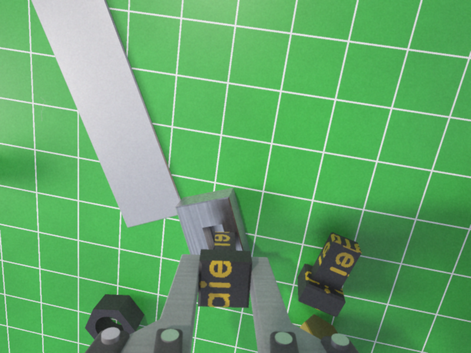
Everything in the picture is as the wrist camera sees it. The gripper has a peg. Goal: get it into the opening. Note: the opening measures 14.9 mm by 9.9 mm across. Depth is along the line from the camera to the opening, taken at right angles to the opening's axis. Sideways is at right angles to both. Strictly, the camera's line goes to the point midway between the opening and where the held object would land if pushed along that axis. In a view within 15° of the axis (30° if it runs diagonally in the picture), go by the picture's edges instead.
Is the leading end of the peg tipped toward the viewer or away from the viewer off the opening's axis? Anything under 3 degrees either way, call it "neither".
Away
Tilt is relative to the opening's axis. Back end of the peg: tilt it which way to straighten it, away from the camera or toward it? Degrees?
Away from the camera, 5.8°
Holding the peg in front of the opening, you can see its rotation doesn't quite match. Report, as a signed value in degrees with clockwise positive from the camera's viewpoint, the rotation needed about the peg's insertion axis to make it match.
-17.8 degrees
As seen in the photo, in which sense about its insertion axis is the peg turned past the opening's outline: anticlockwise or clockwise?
clockwise
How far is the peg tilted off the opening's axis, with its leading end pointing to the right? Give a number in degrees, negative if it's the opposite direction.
-9.0
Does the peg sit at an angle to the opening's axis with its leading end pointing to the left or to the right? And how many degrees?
Left, 9.0 degrees
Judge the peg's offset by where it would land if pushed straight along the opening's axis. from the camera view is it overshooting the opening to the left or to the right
to the right
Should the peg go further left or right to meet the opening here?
left
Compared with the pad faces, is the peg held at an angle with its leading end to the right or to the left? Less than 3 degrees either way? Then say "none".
none
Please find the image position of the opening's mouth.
(216,240)
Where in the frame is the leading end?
(224,245)
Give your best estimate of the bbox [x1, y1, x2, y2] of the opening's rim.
[202, 224, 229, 255]
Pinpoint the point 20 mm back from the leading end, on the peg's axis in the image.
(224,267)
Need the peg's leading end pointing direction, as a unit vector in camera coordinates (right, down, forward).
[-0.04, -0.26, 0.97]
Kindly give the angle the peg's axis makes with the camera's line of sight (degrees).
26.0 degrees
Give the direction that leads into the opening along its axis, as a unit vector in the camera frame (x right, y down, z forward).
[0.15, -0.29, 0.94]
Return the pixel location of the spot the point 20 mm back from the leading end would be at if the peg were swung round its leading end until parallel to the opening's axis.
(215,268)
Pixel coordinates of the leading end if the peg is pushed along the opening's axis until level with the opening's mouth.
(225,240)
